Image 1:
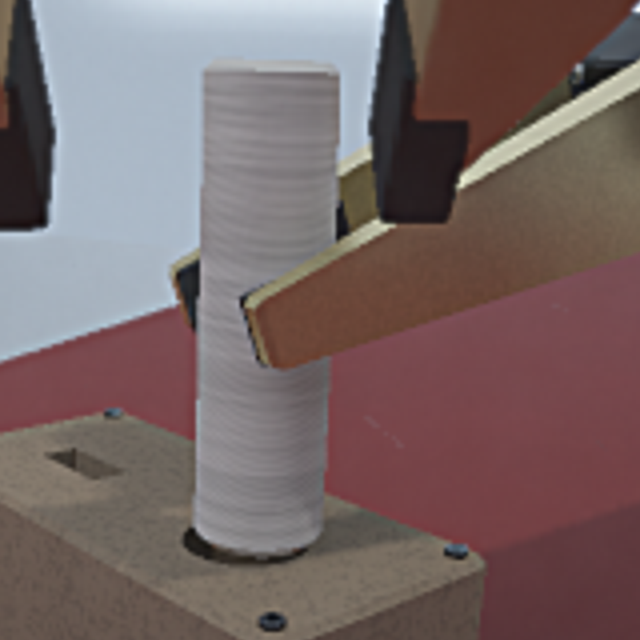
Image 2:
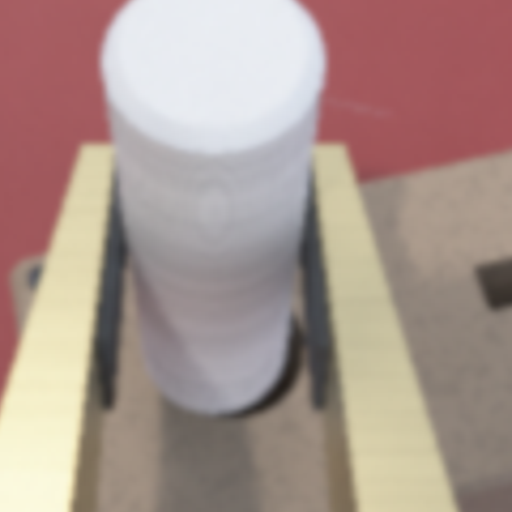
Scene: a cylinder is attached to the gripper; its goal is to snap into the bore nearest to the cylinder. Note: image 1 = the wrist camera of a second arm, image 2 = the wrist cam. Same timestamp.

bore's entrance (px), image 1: [245, 540]
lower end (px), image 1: [257, 535]
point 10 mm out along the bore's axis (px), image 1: [246, 492]
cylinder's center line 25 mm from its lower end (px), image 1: [262, 412]
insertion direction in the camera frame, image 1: [-0.01, 0.97, 0.24]
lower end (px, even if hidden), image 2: [213, 346]
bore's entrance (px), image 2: [234, 347]
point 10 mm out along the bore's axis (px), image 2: [235, 325]
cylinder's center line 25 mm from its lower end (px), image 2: [213, 288]
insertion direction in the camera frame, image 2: [0.00, 0.55, 0.83]
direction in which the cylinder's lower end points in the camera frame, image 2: [0.00, 0.55, 0.83]
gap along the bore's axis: 2.2 mm
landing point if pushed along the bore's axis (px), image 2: [213, 351]
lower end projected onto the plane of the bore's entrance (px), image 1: [257, 546]

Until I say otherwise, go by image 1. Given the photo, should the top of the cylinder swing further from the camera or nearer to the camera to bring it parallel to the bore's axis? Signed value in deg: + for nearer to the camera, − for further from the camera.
0

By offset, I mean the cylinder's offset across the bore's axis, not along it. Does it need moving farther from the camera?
Yes.

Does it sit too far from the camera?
No.

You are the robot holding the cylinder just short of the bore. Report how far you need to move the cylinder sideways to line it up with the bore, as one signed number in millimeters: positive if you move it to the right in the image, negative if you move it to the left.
-2.4 mm

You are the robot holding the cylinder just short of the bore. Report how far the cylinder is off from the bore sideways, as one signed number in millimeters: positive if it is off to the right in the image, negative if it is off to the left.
+2.4 mm
